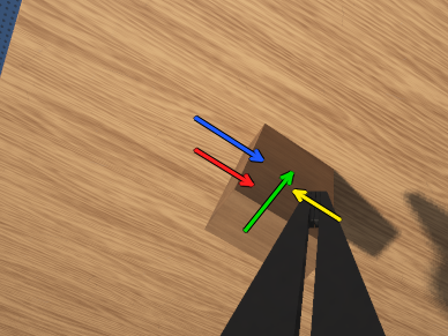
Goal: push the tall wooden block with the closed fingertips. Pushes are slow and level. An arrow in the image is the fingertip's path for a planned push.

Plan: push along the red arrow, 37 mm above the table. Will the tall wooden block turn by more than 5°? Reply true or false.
true
